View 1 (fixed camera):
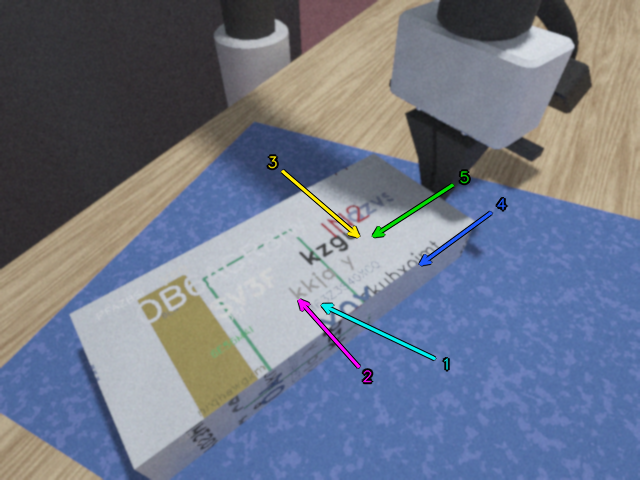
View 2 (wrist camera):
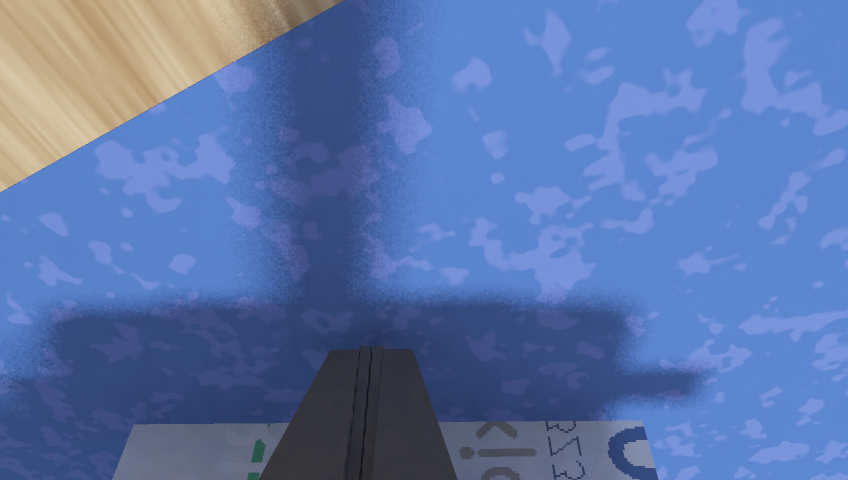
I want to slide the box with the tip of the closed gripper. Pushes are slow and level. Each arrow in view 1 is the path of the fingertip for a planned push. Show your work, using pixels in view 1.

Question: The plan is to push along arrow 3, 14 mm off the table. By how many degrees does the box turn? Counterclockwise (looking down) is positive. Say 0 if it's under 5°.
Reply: Center of mass: (292, 281)
Path: (282, 171) to (357, 235)
Looking along the push, its line passes 56 mm left of the center of mass.
Pushing on the left turns it clockwise.
Answer: -22
